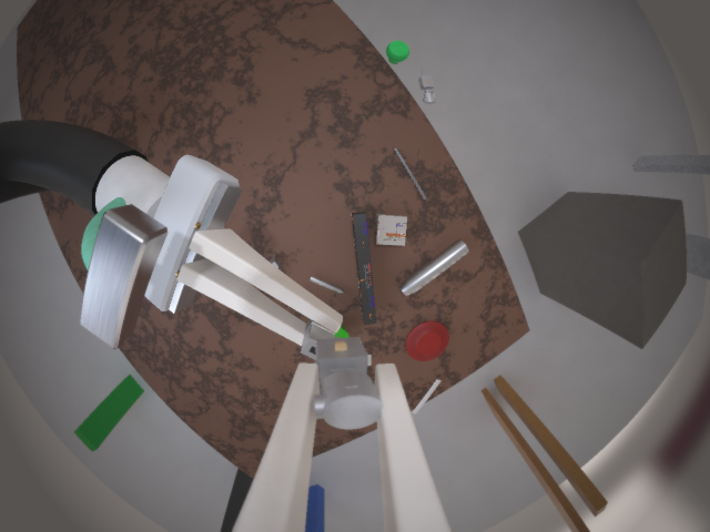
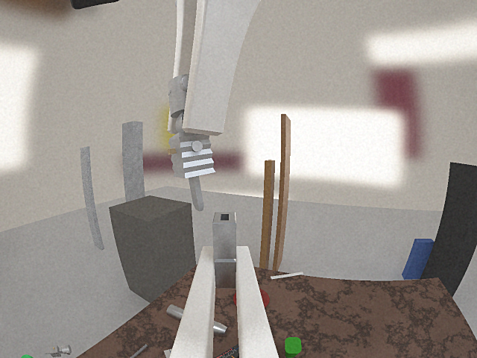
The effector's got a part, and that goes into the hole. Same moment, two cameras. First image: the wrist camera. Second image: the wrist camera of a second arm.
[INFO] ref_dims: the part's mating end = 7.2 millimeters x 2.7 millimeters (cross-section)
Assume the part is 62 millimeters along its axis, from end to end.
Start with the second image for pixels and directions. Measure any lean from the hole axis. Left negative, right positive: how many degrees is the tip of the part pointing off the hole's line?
8°

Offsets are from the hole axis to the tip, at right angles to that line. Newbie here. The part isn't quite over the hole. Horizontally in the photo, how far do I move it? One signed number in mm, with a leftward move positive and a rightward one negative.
-11.8 mm

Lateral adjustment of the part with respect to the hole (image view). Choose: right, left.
Right

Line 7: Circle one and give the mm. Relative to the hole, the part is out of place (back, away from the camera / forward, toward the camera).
Back, away from the camera, 4.3 mm

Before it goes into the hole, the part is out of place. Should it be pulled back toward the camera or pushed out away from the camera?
Pulled back

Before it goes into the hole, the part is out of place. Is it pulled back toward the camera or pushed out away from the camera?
Pushed out

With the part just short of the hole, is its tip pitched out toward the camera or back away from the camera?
Out toward the camera

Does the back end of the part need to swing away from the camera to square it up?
No

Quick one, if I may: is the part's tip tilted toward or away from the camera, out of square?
Toward
